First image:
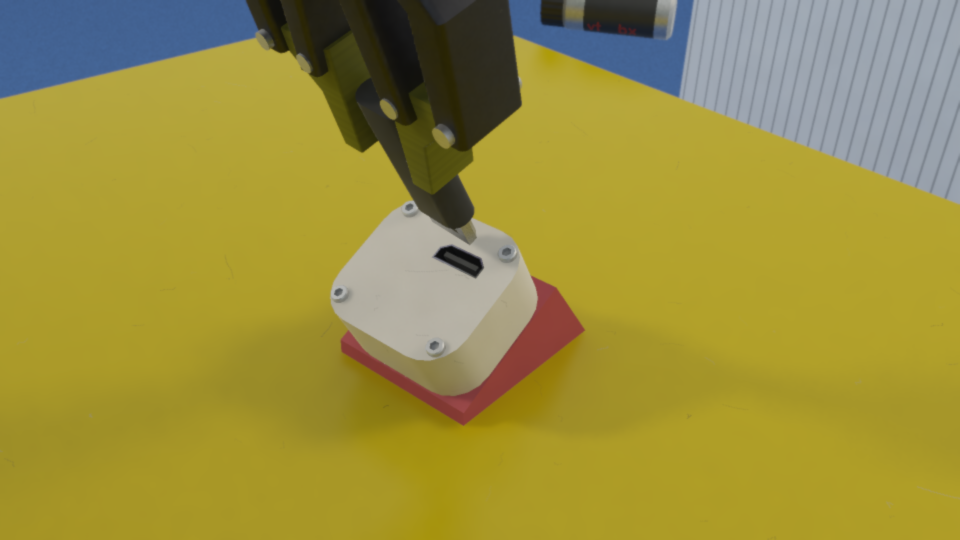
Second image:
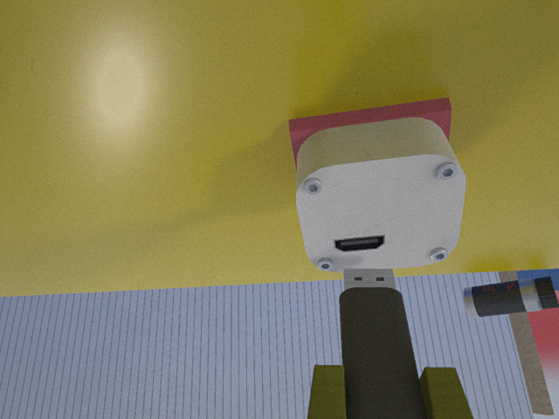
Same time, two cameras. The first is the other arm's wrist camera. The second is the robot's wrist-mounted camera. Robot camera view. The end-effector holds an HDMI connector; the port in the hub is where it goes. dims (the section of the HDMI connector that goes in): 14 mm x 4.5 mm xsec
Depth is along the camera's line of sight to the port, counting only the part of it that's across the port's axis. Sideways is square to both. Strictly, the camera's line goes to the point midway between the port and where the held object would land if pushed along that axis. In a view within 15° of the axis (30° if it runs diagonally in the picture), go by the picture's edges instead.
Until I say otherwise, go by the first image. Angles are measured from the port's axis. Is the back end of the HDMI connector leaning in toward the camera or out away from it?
toward

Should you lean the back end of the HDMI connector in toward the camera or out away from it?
away

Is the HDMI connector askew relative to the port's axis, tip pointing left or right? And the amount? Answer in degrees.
right, 0.9 degrees

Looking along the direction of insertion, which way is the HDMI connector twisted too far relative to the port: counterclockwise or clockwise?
clockwise

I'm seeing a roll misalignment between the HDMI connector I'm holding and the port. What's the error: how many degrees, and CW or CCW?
5.7° CW

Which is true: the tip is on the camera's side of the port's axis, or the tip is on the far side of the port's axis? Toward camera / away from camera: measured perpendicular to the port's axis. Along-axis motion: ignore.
far side

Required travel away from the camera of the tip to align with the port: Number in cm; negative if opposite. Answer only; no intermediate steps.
-0.33
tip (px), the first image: (456, 227)
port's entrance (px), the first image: (460, 259)
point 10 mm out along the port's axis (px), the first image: (448, 237)
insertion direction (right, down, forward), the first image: [0.28, 0.55, 0.79]
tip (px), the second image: (367, 273)
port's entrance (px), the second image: (359, 244)
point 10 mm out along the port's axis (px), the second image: (362, 268)
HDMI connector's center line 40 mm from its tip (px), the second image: (383, 408)
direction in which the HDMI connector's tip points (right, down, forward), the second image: [0.07, -0.62, 0.78]
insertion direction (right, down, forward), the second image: [0.05, -0.64, 0.76]
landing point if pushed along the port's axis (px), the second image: (364, 253)
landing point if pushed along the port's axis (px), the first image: (466, 245)
